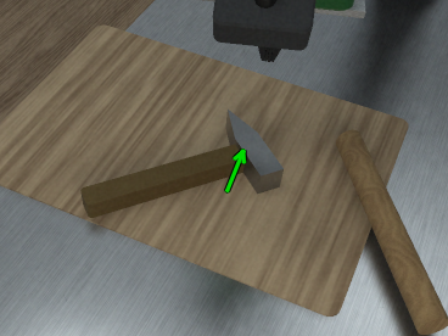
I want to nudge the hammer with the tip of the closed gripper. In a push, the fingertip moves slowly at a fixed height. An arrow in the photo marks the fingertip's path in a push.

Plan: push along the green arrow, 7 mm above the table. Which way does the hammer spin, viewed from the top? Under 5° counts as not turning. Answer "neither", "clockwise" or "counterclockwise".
clockwise
